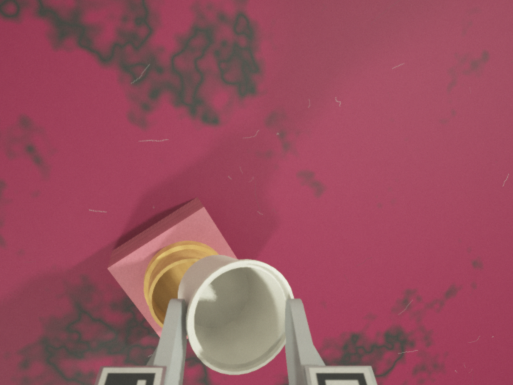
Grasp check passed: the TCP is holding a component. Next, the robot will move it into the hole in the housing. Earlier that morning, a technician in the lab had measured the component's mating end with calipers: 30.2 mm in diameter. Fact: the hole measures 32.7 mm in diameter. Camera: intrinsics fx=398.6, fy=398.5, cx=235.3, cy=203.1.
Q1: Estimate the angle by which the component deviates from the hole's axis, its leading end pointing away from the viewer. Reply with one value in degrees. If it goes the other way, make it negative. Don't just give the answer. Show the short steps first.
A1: Leading end at (215, 292)
30 mm back along its center line: (243, 317)
If it were straight, that would be at (230, 330)
The difference has a component of 6.4 px toward the viewer
At about 2.75 px/mm, that's 6.4 / 2.75 = 2.3 mm
Its back end leans asin(2.3 / 30) = 4° that way, so its leading end points away from the viewer
So: 4

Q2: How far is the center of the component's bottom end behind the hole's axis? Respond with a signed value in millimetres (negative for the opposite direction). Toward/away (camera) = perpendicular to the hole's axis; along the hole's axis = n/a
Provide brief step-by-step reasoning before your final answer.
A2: Leading end at (215, 292), hole at (190, 298)
Gap along the axis ≈ 13.8 mm
Pushed straight in, it lands at (210, 279)
Its miss has a component of 11.7 px toward the viewer
Scale that way ≈ 2.15 px/mm
Offset = 11.7 / 2.15 = 5.4 mm
So: -5.4

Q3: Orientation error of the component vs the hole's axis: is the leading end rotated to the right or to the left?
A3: left

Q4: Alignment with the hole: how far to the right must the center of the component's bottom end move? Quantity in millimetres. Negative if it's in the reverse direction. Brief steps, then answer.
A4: Leading end at (215, 292), hole at (190, 298)
Gap along the axis ≈ 13.8 mm
Pushed straight in, it lands at (210, 279)
Its miss has a component of 24.2 px to the right
Scale that way ≈ 2.35 px/mm
Offset = 24.2 / 2.35 = 10.3 mm
So: -10.3

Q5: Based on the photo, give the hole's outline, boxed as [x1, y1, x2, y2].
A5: [151, 261, 227, 332]

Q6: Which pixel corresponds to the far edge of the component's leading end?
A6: (225, 326)

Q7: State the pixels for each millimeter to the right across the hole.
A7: 2.4

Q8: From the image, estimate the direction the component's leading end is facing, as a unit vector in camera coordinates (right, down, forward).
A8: [-0.36, -0.07, 0.93]

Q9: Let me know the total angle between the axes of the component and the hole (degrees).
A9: 12°
